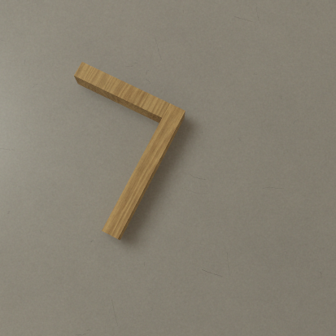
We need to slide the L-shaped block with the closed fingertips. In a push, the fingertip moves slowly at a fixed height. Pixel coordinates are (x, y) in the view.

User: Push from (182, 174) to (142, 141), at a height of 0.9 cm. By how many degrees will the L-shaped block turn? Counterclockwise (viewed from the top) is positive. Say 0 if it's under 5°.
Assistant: 0
